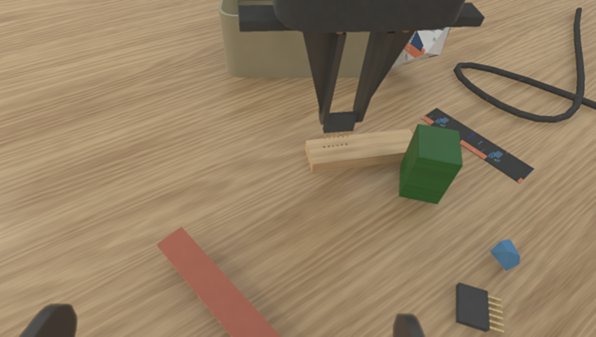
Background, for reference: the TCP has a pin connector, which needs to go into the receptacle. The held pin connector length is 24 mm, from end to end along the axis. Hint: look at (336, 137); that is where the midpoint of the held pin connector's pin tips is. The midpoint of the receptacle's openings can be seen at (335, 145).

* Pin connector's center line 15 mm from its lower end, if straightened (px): (338, 122)
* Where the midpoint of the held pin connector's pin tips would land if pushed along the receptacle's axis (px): (334, 143)

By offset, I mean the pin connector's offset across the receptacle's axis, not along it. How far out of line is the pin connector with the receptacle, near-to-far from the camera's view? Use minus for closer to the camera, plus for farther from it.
+2 mm

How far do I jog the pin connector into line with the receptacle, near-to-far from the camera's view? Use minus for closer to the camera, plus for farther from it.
-2 mm

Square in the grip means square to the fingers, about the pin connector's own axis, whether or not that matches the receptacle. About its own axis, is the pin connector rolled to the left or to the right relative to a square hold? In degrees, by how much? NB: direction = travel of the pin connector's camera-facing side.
1 deg right

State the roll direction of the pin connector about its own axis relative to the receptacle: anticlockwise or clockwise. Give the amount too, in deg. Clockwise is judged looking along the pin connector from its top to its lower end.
2 deg clockwise

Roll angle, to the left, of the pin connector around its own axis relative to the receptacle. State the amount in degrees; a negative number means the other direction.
2
